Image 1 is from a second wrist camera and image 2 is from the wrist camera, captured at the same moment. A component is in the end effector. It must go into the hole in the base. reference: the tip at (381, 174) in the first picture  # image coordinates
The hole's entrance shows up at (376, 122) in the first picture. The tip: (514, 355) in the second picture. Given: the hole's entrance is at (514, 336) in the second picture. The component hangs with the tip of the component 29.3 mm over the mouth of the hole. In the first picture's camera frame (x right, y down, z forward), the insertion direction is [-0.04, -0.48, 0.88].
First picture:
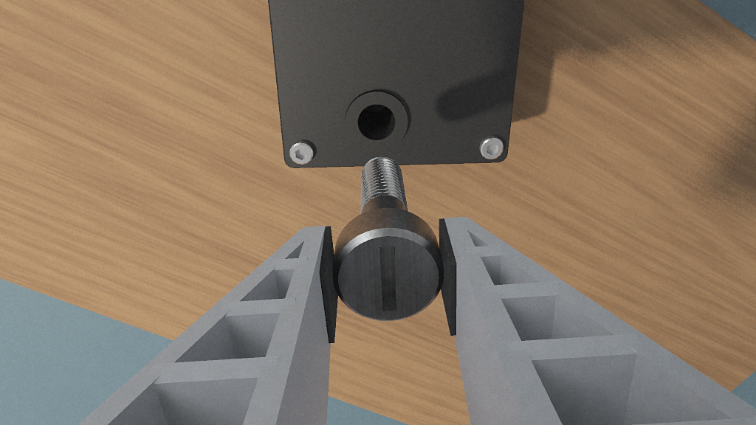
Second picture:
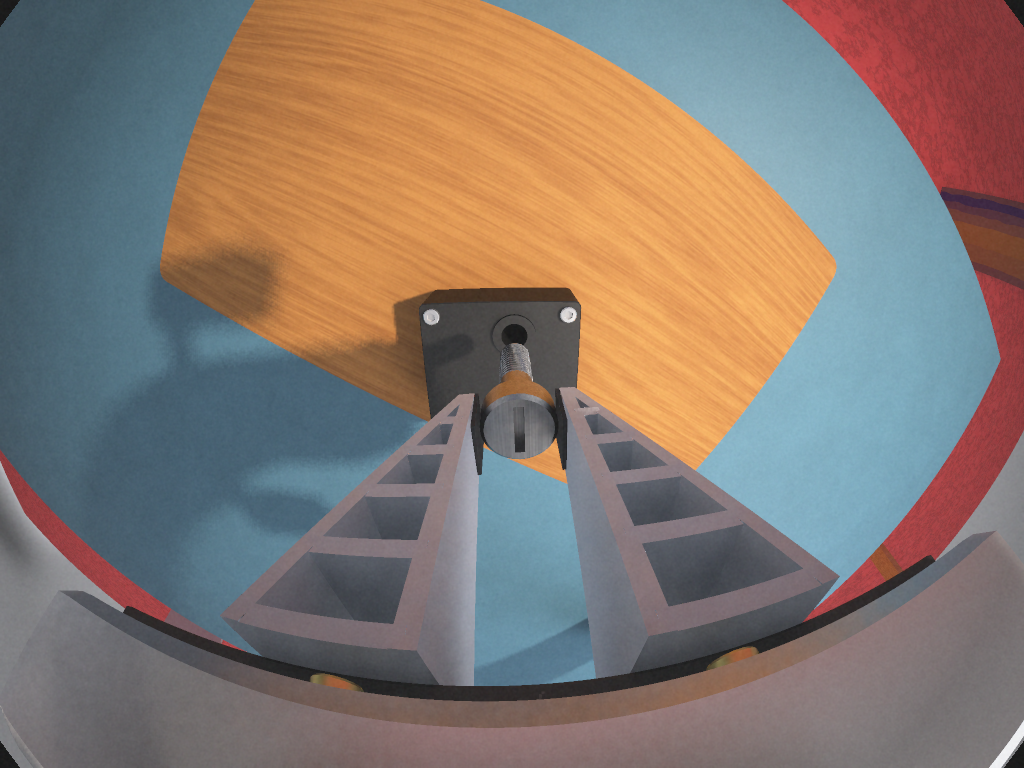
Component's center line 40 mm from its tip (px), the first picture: (387, 263)
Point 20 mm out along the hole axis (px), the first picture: (379, 148)
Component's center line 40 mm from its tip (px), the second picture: (518, 419)
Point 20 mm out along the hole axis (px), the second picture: (514, 353)
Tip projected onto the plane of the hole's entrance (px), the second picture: (514, 329)
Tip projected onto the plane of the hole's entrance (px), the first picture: (376, 132)

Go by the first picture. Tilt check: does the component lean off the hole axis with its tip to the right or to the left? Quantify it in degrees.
Right, 1°

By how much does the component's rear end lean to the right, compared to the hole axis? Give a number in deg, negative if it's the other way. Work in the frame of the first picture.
-1

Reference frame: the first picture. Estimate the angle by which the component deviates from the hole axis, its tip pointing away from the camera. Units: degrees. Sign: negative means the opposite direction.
2

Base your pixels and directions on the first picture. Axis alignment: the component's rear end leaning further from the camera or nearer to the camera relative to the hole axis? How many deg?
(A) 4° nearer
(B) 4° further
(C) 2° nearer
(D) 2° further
C

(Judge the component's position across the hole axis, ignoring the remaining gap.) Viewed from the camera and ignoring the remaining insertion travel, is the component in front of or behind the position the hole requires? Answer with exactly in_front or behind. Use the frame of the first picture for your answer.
behind

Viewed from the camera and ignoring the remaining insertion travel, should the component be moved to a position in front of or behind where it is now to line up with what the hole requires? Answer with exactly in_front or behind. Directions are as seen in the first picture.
in_front
